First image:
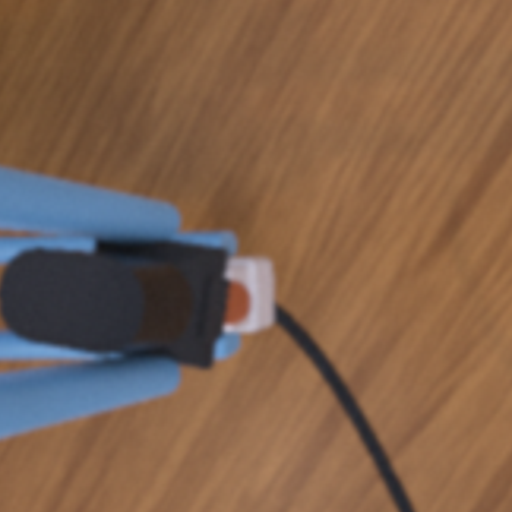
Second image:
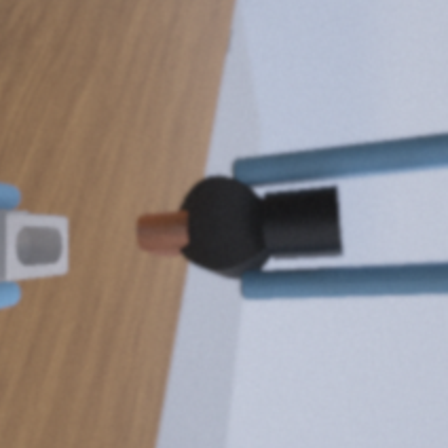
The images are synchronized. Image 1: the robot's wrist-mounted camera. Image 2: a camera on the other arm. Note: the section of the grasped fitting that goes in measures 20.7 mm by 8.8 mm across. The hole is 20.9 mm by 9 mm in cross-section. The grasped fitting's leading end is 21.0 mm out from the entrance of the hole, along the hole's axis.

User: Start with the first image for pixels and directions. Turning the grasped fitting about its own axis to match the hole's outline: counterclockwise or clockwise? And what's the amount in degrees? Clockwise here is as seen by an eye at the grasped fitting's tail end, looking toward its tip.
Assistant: counterclockwise, 9°

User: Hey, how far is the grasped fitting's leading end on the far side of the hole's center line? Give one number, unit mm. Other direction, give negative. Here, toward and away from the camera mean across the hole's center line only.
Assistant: -16.6

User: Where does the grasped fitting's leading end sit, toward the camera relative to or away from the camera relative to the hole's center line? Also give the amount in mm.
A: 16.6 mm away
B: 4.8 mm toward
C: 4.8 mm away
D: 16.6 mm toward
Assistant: D

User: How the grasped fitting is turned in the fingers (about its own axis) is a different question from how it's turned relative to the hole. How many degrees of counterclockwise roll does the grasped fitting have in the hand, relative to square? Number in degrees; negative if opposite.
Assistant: -8

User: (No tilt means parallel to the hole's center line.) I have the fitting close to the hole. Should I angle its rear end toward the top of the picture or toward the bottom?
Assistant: Bottom

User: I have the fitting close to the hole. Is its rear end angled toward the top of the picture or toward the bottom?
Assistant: Top
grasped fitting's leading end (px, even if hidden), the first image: (204, 297)
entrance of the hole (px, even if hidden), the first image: (176, 299)
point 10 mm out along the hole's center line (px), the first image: (155, 303)
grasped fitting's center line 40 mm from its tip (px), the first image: (85, 300)
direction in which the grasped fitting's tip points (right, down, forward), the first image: [0.22, -0.01, 0.97]
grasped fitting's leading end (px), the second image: (150, 236)
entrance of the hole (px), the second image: (40, 245)
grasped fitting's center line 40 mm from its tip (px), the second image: (321, 223)
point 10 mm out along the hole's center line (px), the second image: (79, 245)
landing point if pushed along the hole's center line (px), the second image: (74, 236)
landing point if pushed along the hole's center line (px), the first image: (245, 289)
